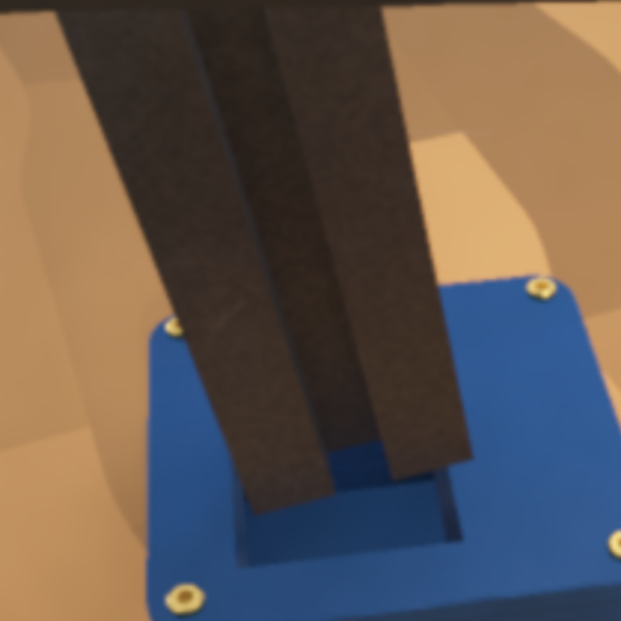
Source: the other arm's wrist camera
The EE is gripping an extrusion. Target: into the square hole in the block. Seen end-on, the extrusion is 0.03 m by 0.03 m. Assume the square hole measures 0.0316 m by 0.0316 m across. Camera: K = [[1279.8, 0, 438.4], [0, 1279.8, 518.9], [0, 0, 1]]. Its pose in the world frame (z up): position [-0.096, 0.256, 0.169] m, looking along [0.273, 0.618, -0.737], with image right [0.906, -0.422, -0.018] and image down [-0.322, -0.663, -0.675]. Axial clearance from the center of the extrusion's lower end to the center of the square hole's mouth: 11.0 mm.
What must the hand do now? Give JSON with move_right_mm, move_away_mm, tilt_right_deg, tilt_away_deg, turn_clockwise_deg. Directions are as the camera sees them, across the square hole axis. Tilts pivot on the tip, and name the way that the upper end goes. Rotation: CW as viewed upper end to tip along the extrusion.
{"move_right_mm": -2.1, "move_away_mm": -0.5, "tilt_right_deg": 8, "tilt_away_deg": -2, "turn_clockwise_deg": 3}
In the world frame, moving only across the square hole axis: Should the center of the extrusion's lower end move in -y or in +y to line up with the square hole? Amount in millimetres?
+y, 0.1 mm
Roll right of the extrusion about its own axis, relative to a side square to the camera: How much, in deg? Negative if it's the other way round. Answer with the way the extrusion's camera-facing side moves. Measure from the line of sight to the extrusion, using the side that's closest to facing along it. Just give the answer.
-3
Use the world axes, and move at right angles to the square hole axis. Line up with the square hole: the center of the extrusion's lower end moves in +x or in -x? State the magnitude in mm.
-x, 2.1 mm
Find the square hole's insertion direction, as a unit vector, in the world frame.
[0.00, 0.00, -1.00]
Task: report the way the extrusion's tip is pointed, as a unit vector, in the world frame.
[0.13, -0.07, -0.99]
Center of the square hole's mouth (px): [340, 474]
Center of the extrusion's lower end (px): [348, 415]
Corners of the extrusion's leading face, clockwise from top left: [236, 375], [432, 325], [474, 459], [254, 515]
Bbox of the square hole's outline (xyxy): [228, 391, 463, 569]
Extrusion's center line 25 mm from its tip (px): [306, 270]
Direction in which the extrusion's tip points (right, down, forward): [0.16, 0.67, 0.72]
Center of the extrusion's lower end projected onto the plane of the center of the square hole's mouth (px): [354, 470]
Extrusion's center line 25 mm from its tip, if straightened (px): [334, 269]
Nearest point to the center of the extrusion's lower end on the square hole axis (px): [334, 419]
